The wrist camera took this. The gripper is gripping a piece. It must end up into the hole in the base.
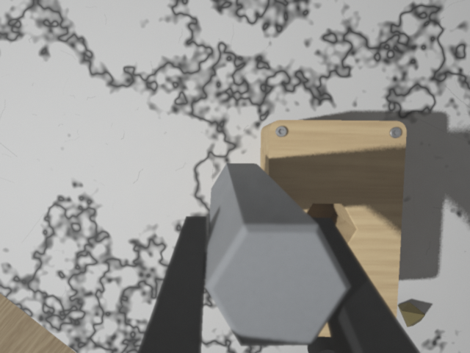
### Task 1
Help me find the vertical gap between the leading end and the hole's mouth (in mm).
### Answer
2.0 mm

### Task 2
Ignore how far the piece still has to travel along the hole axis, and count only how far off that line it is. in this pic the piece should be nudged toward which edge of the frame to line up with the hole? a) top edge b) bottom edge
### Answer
b

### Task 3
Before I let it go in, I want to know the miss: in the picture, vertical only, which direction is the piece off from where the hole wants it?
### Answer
Up

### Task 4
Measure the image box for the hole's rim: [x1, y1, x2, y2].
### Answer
[299, 203, 355, 254]

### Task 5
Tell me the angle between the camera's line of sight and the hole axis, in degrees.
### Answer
18°

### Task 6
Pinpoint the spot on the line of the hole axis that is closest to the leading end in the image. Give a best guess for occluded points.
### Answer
(328, 230)

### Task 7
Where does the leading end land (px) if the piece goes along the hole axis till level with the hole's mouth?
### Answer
(240, 187)

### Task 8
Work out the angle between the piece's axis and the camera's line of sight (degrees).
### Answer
10°

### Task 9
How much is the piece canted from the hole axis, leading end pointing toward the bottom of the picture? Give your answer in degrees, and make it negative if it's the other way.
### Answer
-2

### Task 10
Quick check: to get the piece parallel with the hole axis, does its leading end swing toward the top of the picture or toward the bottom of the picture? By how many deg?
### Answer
down, 2°

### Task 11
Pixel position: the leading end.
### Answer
(240, 188)

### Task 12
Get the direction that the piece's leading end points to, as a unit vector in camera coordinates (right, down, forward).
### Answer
[-0.05, -0.14, 0.99]

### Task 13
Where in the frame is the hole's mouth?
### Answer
(327, 229)

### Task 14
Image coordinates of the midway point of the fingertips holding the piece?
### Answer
(257, 227)

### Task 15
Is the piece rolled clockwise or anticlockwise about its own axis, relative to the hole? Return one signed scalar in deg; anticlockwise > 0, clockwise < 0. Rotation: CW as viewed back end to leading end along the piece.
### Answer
-1

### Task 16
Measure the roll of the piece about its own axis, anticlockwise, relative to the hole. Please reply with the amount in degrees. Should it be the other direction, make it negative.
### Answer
-1

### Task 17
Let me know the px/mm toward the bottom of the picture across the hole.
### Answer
2.0
